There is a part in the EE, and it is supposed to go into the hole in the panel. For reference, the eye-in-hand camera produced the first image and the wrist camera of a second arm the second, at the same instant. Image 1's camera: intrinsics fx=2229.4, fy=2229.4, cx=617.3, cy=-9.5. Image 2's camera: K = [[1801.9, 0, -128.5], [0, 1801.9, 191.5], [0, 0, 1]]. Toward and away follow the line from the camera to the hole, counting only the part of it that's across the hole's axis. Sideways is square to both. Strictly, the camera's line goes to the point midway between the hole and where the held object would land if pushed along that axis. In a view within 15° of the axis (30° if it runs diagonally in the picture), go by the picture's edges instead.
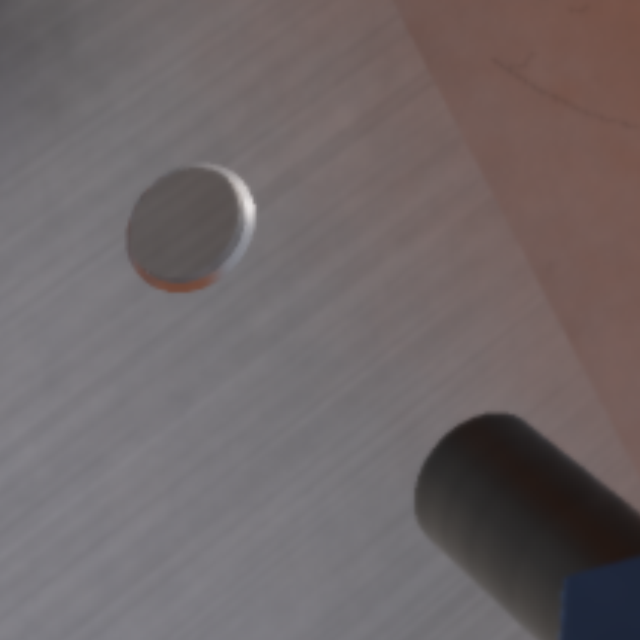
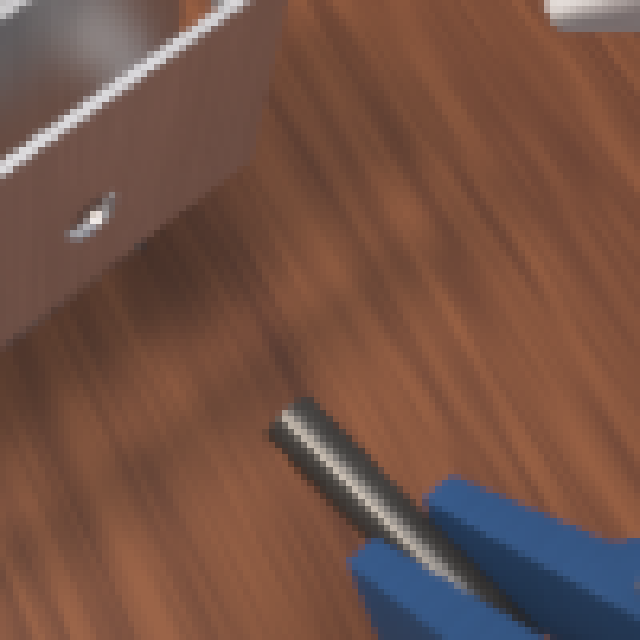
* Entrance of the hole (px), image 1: (191, 228)
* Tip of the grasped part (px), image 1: (479, 482)
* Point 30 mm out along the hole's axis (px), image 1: (414, 423)
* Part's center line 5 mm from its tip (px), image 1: (531, 526)
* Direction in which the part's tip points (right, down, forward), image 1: [-0.55, -0.26, 0.79]
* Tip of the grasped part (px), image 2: (287, 416)
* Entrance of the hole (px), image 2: (92, 217)
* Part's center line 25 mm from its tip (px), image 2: (435, 567)
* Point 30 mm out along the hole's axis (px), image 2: (248, 376)
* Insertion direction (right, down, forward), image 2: [-0.60, -0.67, 0.43]
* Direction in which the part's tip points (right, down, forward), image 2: [-0.61, -0.67, 0.43]
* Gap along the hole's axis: 37.0 mm
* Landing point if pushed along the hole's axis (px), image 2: (92, 217)
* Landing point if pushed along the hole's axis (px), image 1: (191, 228)
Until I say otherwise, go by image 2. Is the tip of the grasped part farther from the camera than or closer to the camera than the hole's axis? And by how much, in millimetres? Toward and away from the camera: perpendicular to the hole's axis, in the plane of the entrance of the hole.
0.0 mm
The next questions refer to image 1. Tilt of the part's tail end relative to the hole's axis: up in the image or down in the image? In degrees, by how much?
0°
